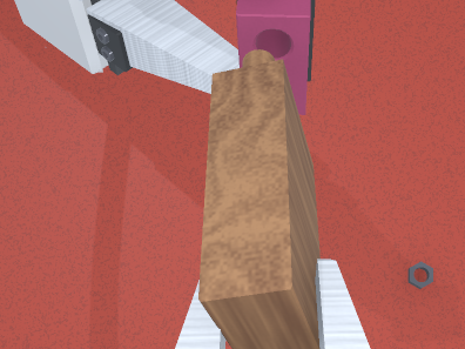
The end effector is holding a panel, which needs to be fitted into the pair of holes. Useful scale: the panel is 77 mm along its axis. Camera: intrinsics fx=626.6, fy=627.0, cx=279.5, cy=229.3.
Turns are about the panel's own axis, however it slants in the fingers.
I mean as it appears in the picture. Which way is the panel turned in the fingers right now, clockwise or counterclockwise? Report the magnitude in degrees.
13° counterclockwise
